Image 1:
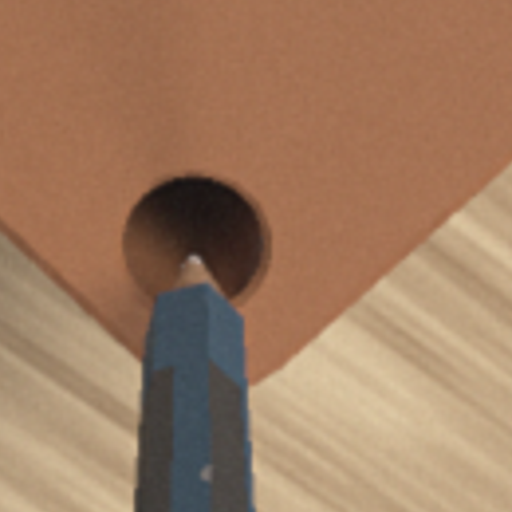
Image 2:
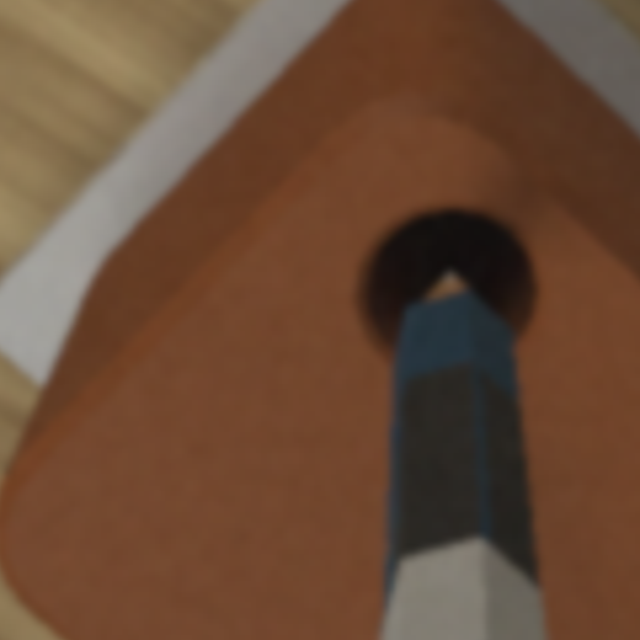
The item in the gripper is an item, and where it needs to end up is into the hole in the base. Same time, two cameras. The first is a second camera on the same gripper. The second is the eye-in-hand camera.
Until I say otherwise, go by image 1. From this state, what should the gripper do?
It's lined up and straight, so guide it straight in.
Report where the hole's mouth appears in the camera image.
[192, 247]
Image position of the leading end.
[193, 259]
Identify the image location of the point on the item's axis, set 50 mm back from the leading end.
[193, 482]
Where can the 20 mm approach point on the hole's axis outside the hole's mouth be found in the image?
[192, 322]
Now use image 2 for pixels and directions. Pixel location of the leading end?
[450, 281]
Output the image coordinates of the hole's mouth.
[452, 294]
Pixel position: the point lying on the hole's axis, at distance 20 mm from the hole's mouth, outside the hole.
[454, 368]
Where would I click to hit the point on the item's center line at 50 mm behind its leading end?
[457, 494]
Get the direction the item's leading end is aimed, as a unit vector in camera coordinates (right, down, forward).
[0.01, -0.31, 0.95]
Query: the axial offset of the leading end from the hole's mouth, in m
0.0001 m
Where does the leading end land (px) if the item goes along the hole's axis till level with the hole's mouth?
[450, 280]
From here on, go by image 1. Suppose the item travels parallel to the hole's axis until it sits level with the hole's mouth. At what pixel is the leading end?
[193, 259]
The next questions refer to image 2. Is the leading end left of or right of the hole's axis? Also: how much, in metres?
Left, 0.0001 m
